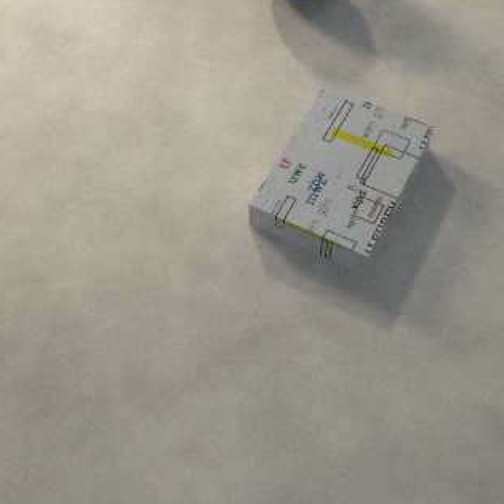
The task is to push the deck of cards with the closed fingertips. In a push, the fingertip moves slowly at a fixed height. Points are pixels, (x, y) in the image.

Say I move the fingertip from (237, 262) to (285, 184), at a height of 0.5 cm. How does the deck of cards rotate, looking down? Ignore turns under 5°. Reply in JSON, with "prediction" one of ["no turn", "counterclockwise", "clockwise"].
{"prediction": "clockwise"}
